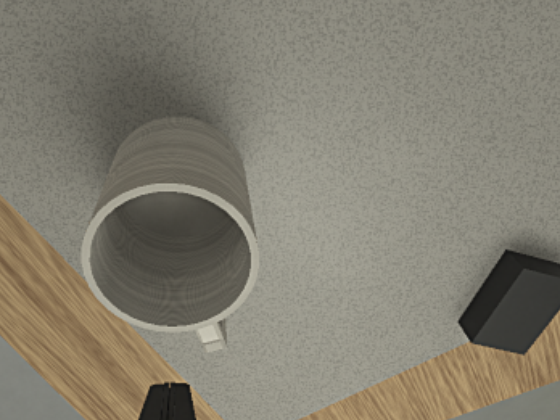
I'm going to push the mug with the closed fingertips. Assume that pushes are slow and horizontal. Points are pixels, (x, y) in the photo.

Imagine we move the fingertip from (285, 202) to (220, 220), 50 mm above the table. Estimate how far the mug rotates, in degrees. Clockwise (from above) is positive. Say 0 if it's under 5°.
0

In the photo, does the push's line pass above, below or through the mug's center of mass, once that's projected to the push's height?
Through it

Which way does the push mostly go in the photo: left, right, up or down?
left
